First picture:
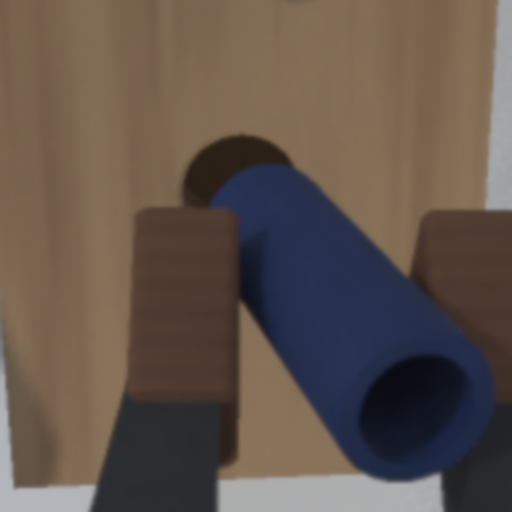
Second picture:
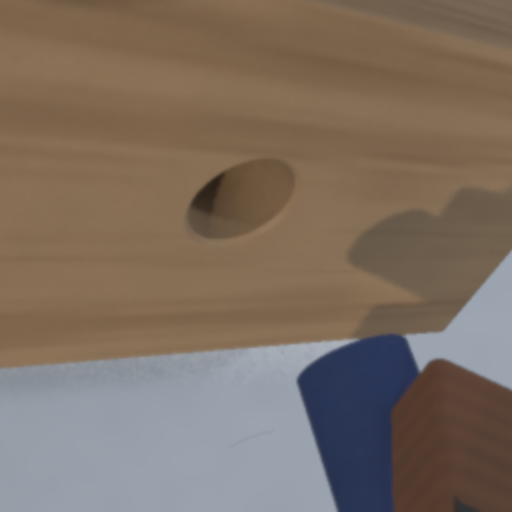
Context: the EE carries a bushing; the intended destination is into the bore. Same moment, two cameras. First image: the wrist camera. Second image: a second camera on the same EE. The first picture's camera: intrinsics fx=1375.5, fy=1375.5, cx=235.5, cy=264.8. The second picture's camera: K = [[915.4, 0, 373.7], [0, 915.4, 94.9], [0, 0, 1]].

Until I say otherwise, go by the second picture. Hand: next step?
Tilt the bushing's back end 9° right and 7° to the near side, pivoting on its tip. Shift the bushing 2 mm left and 3 mm to the near side. Then guide it straight in.
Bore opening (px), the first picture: (241, 193)
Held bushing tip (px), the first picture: (266, 224)
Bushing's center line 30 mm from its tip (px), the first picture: (405, 395)
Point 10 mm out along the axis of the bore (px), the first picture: (250, 229)
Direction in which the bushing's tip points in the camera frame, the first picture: [-0.26, -0.37, 0.89]
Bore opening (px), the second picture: (244, 203)
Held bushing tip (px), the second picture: (352, 362)
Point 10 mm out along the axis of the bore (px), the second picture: (286, 283)
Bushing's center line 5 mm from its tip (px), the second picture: (372, 417)
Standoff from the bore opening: 18 mm
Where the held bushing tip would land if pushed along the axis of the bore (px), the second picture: (269, 209)
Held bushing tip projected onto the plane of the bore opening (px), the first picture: (248, 158)
